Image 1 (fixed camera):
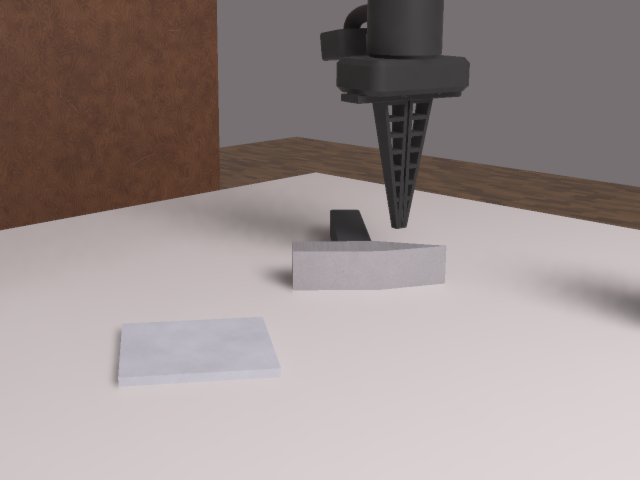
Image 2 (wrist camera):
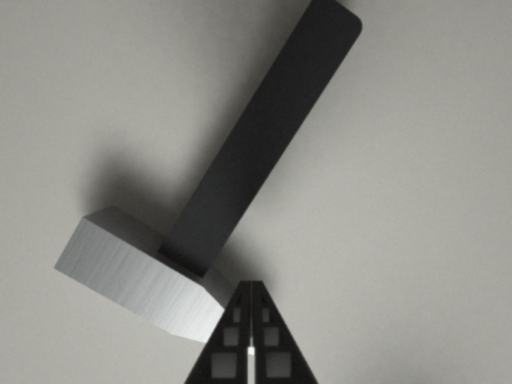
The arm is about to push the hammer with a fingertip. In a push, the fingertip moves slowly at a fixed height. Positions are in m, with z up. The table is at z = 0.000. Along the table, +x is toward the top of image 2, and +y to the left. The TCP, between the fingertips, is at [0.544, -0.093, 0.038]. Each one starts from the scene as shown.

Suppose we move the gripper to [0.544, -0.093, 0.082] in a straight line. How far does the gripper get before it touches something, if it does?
All the way

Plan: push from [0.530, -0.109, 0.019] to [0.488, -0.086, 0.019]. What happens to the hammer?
It slides, and turns clockwise by about 20° (seen from above).

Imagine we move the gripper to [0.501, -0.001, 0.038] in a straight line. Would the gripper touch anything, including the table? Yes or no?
No

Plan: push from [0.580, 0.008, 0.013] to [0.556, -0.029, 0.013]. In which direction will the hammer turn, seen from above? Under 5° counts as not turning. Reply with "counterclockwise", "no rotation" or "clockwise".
no rotation

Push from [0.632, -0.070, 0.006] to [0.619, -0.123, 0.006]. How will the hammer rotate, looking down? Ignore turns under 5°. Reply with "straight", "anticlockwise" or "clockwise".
clockwise

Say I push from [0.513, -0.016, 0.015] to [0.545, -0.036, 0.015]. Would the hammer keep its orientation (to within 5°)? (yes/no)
no
